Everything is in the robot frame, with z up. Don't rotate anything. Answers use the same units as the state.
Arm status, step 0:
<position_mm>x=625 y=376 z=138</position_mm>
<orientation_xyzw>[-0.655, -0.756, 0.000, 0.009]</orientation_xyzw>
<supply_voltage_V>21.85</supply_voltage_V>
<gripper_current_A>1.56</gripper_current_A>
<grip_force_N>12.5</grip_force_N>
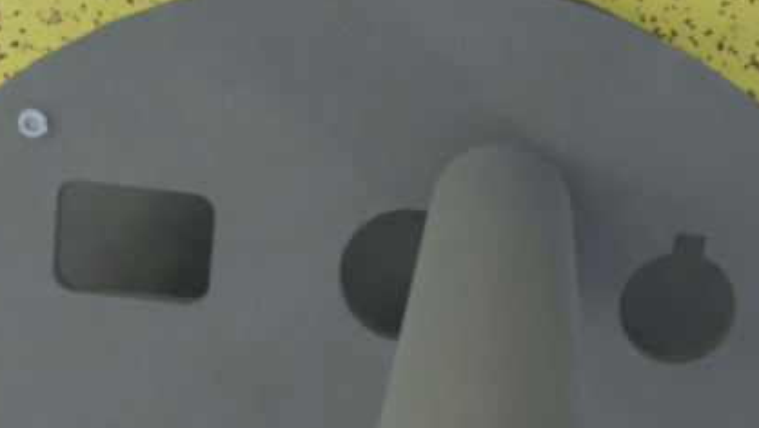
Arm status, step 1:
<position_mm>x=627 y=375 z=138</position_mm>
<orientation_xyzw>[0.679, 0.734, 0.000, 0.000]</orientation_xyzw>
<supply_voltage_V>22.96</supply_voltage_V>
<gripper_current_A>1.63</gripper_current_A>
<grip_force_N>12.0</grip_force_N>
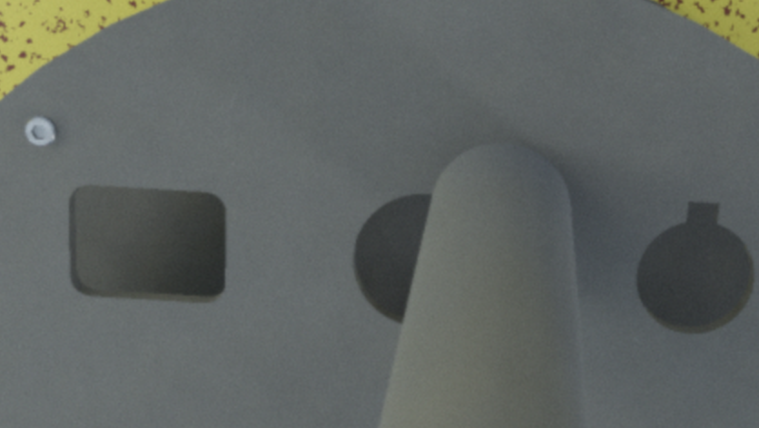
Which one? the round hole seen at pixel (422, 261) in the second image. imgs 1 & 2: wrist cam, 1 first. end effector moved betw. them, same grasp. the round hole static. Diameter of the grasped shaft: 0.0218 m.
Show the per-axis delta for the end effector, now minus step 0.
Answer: x=2 y=-1 z=0

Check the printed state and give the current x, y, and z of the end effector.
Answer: x=627 y=375 z=138

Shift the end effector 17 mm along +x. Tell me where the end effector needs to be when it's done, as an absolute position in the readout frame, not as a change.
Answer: x=644 y=375 z=138
